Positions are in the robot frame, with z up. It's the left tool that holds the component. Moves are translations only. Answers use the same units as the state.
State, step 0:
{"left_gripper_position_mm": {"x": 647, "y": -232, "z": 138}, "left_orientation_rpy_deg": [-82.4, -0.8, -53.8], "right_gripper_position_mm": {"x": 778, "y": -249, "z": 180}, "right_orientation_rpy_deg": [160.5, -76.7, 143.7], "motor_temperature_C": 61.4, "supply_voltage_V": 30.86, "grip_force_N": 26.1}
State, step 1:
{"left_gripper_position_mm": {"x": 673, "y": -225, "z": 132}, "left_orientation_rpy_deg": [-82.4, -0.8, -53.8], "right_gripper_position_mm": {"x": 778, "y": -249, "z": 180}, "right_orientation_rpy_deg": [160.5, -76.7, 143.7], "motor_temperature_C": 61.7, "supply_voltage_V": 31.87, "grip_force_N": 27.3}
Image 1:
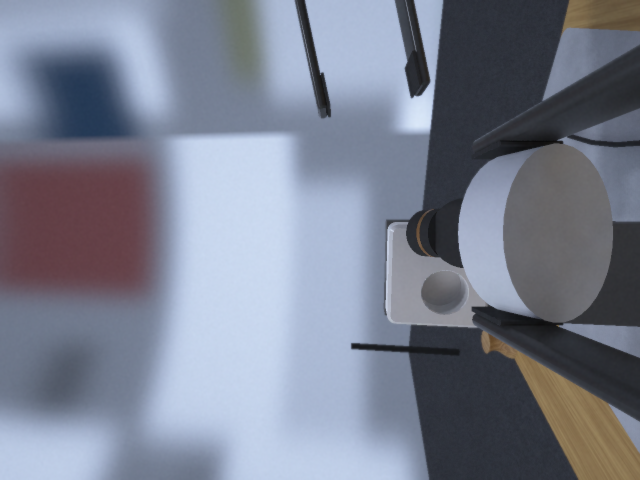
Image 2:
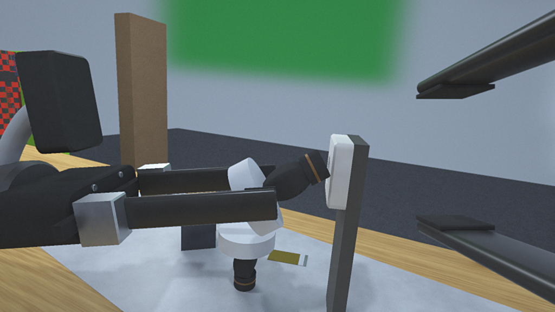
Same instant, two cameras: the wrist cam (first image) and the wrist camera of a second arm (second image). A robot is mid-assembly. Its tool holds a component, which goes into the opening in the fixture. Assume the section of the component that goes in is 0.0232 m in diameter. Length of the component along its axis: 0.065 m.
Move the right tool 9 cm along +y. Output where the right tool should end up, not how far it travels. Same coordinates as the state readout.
{"x": 778, "y": -159, "z": 180}
